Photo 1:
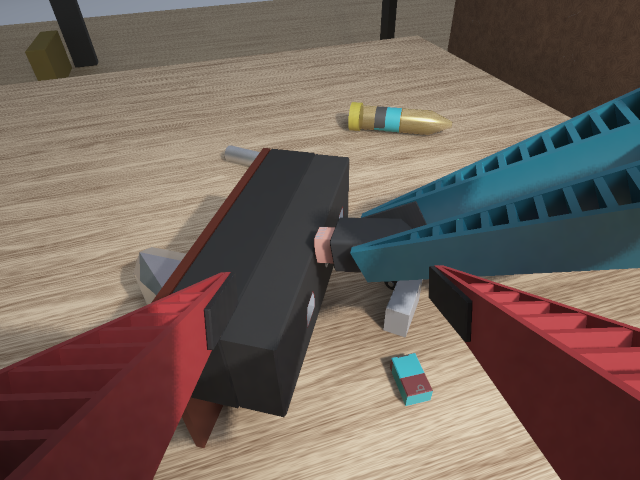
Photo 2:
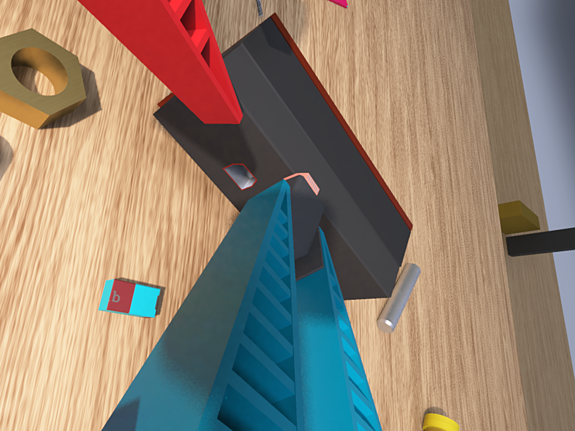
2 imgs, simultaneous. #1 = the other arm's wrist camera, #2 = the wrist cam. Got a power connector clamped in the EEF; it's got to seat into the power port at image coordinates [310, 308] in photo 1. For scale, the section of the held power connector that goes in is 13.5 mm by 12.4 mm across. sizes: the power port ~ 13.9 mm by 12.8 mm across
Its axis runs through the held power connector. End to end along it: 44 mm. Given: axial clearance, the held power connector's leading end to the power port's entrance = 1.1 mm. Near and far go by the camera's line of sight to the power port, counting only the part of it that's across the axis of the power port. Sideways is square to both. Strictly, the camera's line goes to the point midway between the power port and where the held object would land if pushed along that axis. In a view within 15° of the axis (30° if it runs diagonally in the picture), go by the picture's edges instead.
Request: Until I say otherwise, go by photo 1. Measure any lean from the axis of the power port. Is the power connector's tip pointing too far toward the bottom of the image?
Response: Yes
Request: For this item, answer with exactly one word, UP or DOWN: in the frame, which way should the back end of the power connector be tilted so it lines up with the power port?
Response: DOWN
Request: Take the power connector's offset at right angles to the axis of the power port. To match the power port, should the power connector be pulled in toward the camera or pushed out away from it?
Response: Pushed out
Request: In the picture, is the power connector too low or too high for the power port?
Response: It's too high in the picture.
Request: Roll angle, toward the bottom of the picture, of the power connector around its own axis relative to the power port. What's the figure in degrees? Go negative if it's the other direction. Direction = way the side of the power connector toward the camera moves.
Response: -2
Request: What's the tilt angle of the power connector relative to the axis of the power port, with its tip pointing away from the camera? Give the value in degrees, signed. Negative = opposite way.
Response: +7
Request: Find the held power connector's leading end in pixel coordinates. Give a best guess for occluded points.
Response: [318, 243]
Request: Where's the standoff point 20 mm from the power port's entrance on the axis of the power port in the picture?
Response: [350, 315]
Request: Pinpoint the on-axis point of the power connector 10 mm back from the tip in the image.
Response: [338, 244]
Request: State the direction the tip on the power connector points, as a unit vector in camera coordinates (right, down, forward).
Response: [-0.95, -0.03, 0.30]
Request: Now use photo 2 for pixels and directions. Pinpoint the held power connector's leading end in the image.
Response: [302, 185]
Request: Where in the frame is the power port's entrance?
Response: [241, 175]
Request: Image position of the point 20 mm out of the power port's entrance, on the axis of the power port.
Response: [220, 203]
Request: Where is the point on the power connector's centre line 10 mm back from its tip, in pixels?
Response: [296, 198]
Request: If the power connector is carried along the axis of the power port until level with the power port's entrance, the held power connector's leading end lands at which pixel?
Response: [303, 183]
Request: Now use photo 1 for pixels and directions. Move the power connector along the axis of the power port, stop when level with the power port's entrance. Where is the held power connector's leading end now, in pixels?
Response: [316, 243]
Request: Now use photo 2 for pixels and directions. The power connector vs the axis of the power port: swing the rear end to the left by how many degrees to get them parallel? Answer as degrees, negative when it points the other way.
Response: +3
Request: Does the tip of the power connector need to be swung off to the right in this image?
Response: Yes.
